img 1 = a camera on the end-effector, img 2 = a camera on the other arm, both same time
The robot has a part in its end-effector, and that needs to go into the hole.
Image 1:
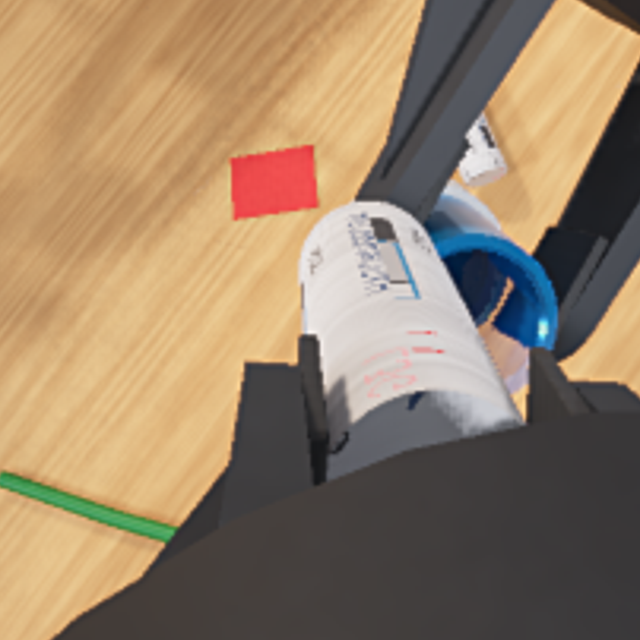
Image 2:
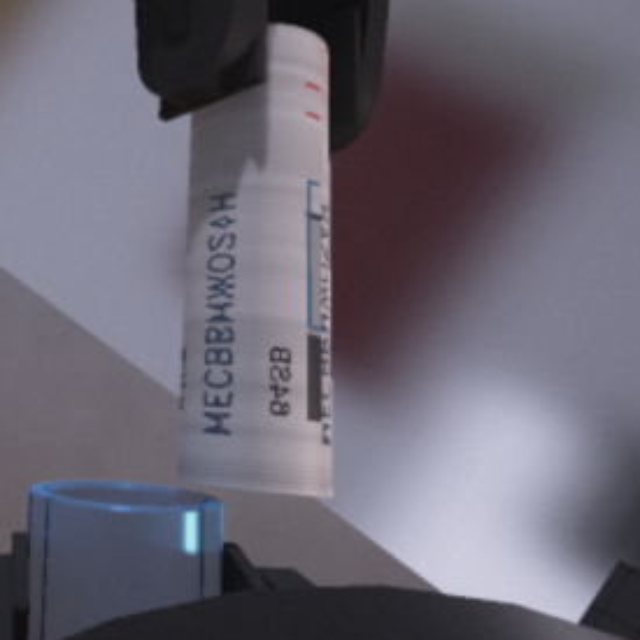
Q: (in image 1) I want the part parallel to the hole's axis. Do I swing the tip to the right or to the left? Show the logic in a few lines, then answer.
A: Tip at x=368, y=270
30 mm back along its center line: x=392, y=355
If it were straight, that would be at x=413, y=347
The difference has a component of 20.3 px to the left
At about 9.1 px/mm, that's 20.3 / 9.1 = 2.2 mm
Its back end leans asin(2.2 / 30) = 4° that way, so its tip points to the right
Answer: Left

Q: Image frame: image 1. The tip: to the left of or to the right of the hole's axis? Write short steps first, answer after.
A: Tip at x=368, y=270, hole at x=475, y=320
Gap along the axis ≈ 1.1 mm
Pushed straight in, it lands at x=367, y=267
Its miss has a component of 108.3 px to the left
Scale that way ≈ 7.11 px/mm
Offset = 108.3 / 7.11 = 15.2 mm
Answer: Left

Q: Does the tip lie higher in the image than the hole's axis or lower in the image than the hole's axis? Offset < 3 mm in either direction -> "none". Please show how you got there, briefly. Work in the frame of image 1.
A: Tip at x=368, y=270, hole at x=475, y=320
Gap along the axis ≈ 1.1 mm
Pushed straight in, it lands at x=367, y=267
Its miss has a component of 55.0 px toward the top of the picture
Scale that way ≈ 7.27 px/mm
Offset = 55.0 / 7.27 = 7.6 mm
Answer: Higher

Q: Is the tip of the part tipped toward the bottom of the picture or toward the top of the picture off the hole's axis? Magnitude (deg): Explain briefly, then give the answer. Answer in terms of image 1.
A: Tip at x=368, y=270
30 mm back along its center line: x=392, y=355
If it were straight, that would be at x=413, y=347
The difference has a component of 7.9 px toward the bottom of the picture
At about 9.31 px/mm, that's 7.9 / 9.31 = 0.8 mm
Its back end leans asin(0.8 / 30) = 2° that way, so its tip points toward the top of the picture
Answer: 2 degrees up
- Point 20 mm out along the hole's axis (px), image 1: x=519, y=374
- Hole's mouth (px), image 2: x=124, y=492
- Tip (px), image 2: x=252, y=487
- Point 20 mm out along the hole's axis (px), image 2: x=127, y=330
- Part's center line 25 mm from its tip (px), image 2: x=255, y=295
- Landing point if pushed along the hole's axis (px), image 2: x=252, y=496
